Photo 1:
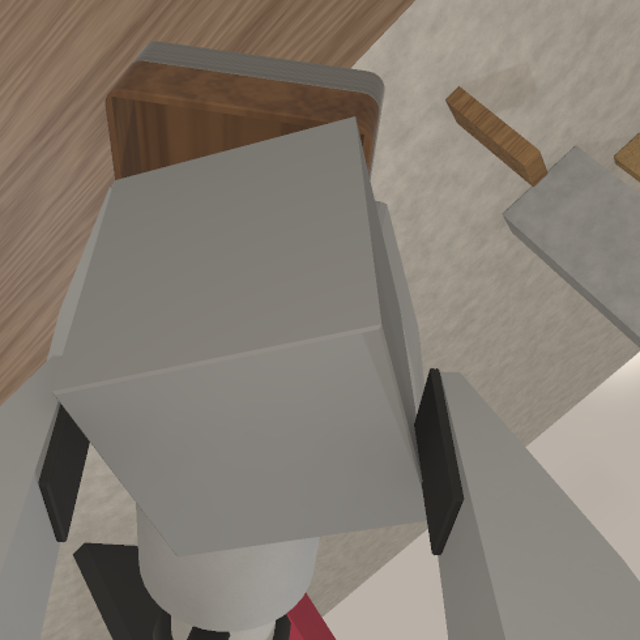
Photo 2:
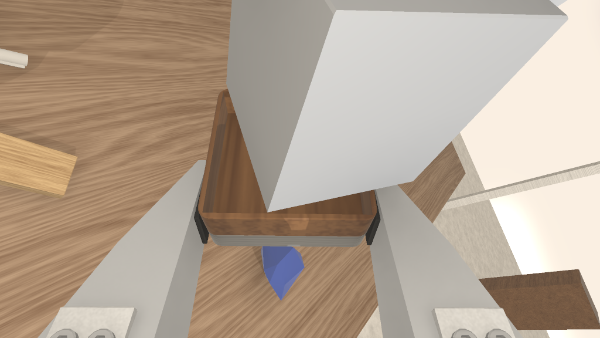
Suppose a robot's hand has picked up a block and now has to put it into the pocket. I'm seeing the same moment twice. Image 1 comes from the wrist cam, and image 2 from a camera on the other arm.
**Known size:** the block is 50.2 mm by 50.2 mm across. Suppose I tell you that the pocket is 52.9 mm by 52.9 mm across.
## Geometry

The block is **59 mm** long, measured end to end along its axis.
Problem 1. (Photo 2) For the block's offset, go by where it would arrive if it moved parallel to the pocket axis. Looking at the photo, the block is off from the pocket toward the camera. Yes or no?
No

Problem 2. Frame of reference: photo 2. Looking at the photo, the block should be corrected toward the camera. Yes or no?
Yes

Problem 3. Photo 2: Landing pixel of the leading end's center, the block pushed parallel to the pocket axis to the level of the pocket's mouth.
(315,145)

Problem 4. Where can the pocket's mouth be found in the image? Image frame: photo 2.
(289,145)

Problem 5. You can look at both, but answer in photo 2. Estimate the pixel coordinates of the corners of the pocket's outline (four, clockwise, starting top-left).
(223,91), (356,94), (372,214), (202,212)

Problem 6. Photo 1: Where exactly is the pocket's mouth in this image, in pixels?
(235,222)

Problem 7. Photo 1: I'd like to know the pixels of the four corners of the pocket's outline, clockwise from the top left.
(111,96), (364,134), (336,326), (135,290)

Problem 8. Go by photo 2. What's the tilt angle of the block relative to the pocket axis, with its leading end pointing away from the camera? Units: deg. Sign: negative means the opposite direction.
-2

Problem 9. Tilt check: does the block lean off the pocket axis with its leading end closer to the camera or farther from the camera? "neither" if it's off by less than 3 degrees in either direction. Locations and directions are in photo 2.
neither

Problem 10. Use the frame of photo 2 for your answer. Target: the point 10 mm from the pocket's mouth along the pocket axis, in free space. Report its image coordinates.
(289,127)

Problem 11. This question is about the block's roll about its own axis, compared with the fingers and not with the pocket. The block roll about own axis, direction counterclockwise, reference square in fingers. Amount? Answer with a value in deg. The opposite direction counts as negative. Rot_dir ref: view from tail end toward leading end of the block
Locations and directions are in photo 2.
19

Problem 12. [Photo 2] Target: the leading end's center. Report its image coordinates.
(317,132)

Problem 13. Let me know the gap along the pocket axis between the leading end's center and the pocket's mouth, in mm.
7.5

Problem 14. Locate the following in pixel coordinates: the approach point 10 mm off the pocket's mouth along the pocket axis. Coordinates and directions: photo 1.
(223,248)

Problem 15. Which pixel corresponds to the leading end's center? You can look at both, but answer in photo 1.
(267,247)

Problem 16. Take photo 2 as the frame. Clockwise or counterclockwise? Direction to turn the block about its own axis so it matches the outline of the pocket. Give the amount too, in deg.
19 degrees clockwise

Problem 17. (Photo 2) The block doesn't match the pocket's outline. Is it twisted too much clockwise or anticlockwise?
anticlockwise

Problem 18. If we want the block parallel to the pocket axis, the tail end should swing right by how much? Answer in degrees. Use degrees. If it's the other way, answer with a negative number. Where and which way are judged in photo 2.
-11

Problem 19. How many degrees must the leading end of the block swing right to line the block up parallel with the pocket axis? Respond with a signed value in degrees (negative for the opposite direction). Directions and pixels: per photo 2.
11

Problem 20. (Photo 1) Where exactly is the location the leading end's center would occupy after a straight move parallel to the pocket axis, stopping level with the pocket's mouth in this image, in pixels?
(274,228)

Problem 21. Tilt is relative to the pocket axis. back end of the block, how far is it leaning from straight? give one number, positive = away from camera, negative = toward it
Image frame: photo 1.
-4°
